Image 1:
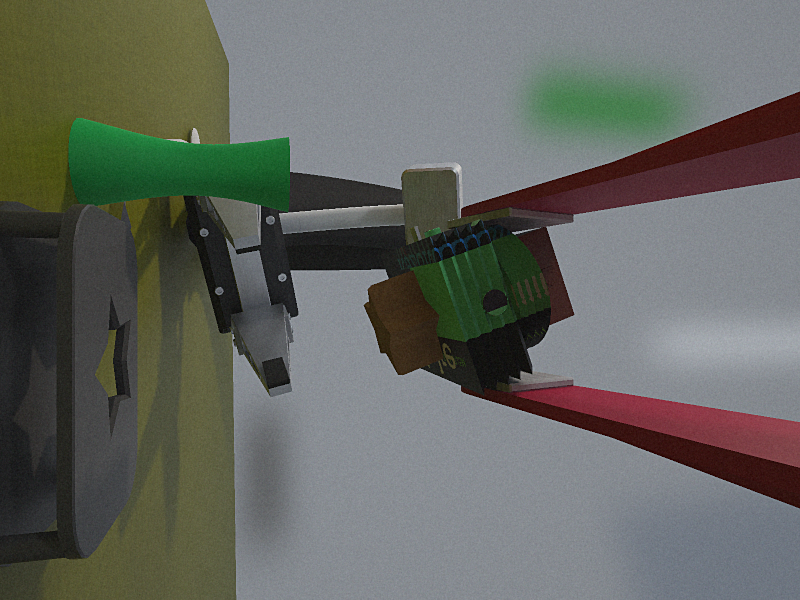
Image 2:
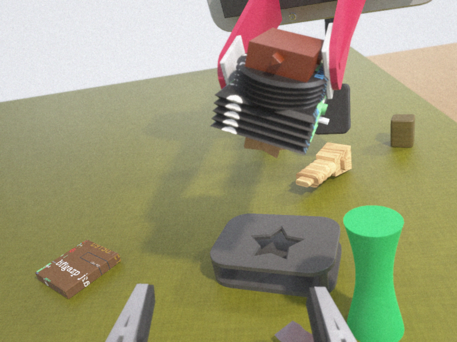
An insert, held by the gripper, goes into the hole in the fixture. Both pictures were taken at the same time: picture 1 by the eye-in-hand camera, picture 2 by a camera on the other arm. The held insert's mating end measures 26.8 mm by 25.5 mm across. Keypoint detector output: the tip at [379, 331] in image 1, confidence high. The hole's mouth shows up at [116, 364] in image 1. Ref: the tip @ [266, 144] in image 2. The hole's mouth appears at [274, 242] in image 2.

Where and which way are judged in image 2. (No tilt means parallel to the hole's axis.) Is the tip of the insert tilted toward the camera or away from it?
away
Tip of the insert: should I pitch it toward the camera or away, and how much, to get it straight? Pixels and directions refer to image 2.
Toward, 7°
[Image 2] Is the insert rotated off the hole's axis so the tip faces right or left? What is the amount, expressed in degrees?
Left, 19°
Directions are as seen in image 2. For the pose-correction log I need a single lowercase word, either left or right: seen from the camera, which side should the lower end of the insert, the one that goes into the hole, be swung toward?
right
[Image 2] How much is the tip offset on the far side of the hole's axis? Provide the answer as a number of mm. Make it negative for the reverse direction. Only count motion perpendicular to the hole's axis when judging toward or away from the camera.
-11.0
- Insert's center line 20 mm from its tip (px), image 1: [441, 307]
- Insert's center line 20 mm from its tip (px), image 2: [275, 106]
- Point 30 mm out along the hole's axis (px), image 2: [268, 198]
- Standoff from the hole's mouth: 66.0 mm
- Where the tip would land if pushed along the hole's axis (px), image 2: [281, 253]
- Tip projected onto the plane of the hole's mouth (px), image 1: [126, 335]
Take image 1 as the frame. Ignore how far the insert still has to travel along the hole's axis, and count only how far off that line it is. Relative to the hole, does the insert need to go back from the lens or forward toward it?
Forward toward the lens, 8.9 mm.
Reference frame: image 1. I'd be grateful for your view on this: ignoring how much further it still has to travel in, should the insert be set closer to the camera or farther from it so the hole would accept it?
closer
